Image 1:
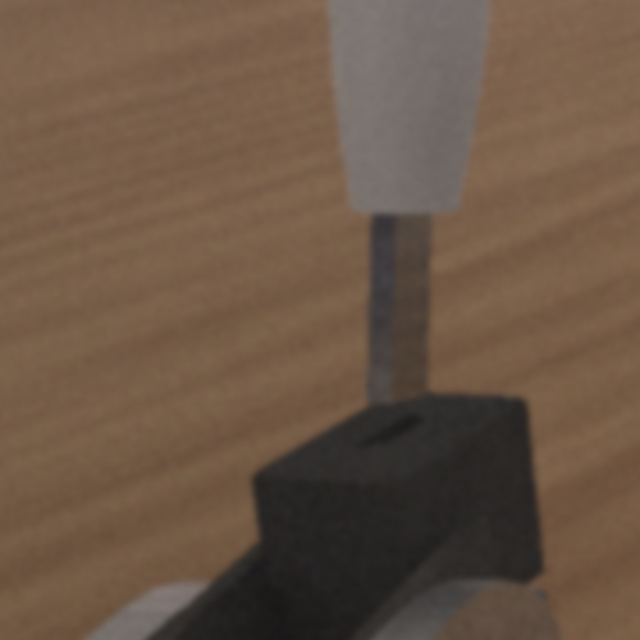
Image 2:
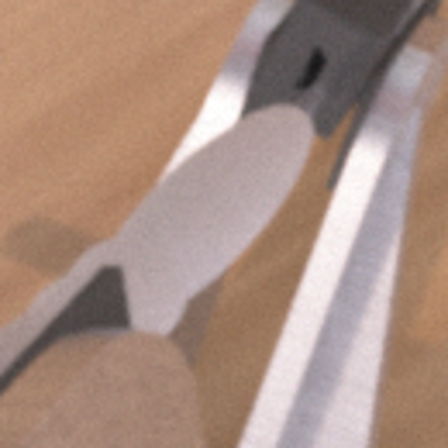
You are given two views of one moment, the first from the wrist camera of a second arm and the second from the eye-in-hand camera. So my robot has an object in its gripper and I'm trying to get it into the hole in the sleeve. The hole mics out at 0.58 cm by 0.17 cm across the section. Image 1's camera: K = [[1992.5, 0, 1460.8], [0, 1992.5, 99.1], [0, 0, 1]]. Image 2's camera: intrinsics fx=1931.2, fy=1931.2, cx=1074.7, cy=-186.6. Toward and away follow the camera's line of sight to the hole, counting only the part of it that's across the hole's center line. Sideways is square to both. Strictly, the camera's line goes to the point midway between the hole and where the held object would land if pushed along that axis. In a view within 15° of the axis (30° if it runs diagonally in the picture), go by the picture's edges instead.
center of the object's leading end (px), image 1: (401, 398)
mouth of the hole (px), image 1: (395, 430)
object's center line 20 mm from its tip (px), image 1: (409, 66)
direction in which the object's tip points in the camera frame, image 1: [-0.03, 1.00, 0.02]
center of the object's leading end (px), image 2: (312, 103)
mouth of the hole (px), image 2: (312, 70)
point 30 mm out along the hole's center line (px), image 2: (193, 212)
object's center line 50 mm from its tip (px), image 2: (148, 271)
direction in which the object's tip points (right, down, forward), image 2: [-0.14, -0.11, 0.98]
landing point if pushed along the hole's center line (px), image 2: (322, 91)
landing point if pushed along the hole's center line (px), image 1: (406, 442)
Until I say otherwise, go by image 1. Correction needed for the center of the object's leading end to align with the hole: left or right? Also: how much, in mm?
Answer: left, 1 mm
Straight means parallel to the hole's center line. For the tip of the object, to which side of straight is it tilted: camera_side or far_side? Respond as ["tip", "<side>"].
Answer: ["tip", "camera_side"]
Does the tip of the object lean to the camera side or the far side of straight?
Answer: It leans to the camera side, by 10°.
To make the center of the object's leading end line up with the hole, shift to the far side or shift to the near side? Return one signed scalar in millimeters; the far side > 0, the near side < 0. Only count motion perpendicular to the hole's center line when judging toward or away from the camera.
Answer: 2
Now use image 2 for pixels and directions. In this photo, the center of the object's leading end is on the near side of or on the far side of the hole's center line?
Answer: far side
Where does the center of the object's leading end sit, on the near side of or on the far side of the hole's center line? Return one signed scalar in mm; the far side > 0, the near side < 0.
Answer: 1
